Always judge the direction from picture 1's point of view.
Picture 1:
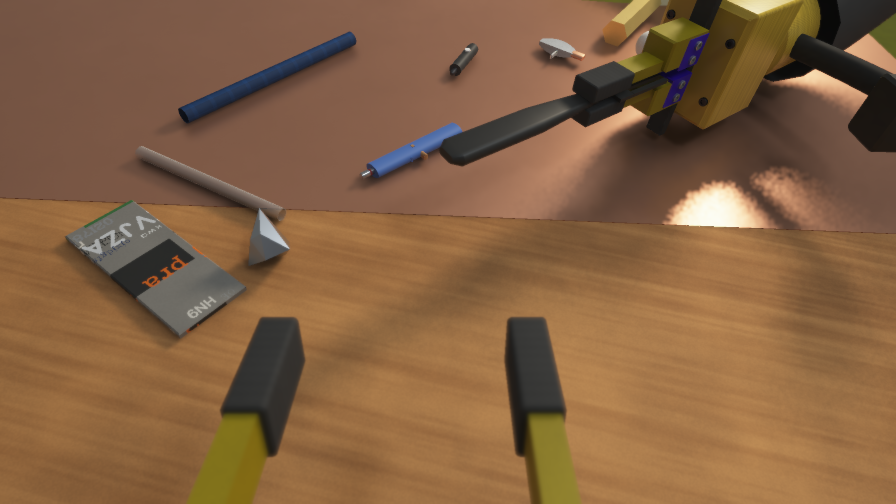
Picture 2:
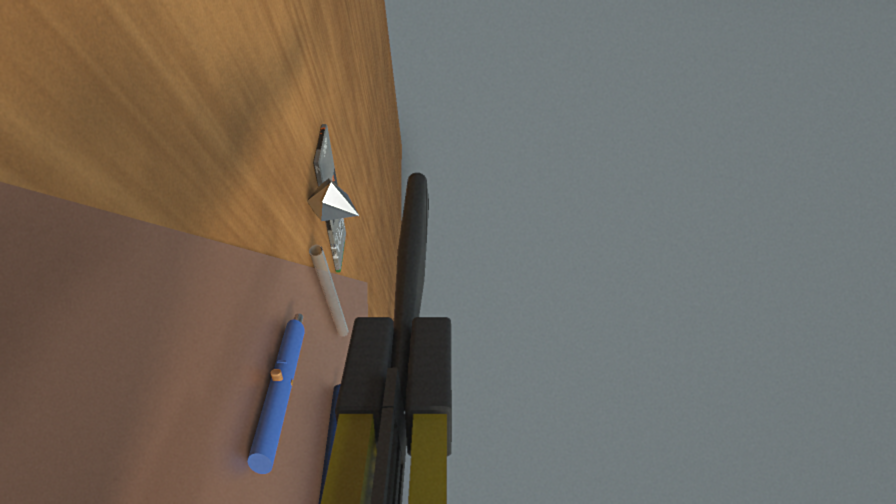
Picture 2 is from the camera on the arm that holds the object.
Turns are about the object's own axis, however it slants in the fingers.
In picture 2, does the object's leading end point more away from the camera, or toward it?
away
